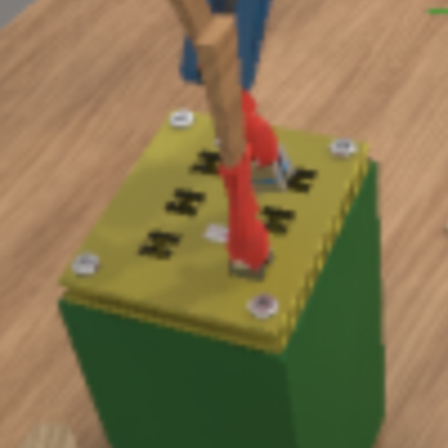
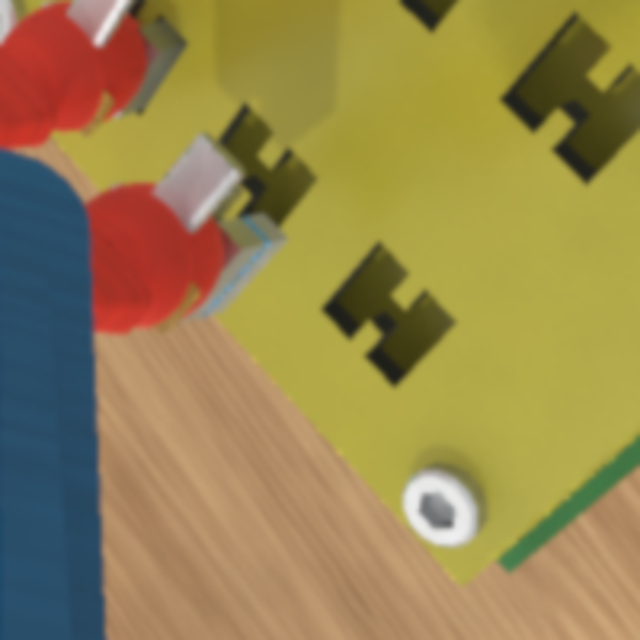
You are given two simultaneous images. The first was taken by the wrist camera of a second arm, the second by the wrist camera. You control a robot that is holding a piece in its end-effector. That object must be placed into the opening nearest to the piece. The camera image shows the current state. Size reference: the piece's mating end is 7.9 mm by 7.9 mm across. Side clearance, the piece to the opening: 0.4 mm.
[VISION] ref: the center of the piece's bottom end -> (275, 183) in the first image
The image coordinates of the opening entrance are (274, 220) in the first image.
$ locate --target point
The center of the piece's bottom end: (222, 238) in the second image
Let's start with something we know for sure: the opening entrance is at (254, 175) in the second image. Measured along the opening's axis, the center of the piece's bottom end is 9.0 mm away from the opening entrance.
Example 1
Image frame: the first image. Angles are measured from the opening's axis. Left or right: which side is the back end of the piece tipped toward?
Left
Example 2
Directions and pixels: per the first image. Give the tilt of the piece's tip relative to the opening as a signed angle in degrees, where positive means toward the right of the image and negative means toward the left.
+15°
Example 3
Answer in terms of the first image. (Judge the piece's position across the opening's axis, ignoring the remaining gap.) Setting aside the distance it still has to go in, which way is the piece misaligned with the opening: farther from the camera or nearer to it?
Farther
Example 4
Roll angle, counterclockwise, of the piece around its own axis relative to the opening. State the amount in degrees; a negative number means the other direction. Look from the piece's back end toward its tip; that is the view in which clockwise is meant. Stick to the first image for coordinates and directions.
1
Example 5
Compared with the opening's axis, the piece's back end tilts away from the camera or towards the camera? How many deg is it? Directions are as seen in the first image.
Away, 7 degrees
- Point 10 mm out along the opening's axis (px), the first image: (271, 191)
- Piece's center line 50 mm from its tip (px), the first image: (194, 11)
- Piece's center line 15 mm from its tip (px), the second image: (128, 258)
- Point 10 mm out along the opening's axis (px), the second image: (178, 210)
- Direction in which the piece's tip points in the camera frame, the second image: [0.57, -0.13, 0.81]
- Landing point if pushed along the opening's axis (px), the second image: (290, 205)
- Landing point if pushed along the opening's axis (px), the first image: (278, 209)
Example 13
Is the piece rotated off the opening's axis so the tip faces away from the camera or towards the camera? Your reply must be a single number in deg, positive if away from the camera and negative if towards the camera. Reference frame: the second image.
15
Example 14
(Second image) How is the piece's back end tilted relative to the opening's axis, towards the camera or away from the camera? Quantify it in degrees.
Towards, 15 degrees
